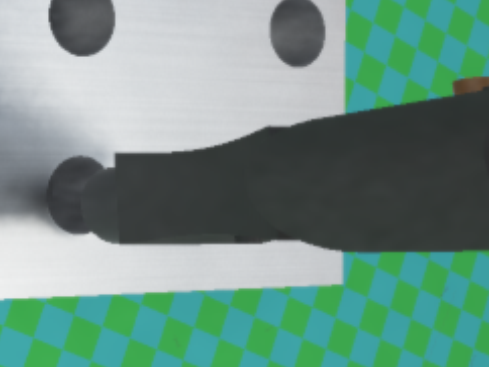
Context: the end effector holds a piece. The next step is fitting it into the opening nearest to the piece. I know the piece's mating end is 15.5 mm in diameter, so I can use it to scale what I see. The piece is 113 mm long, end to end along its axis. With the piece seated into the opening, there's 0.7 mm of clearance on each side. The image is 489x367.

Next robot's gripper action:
Swing the piece's rear end 7° down in the image, pivoting on its leading end. Shift the piece 1.6 mm up in the image and 0.8 mm closer to the camera. Then slide it straight in.
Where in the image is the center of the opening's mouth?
(80, 195)
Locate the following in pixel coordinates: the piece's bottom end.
(111, 205)
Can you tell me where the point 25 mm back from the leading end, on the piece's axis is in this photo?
(205, 197)
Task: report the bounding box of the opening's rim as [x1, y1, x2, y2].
[46, 155, 113, 234]
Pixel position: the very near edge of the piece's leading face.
(80, 203)
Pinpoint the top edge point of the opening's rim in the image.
(83, 155)
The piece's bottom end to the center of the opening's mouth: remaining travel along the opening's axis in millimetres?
8.8 mm
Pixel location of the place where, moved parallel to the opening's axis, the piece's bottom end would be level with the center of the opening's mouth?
(83, 203)
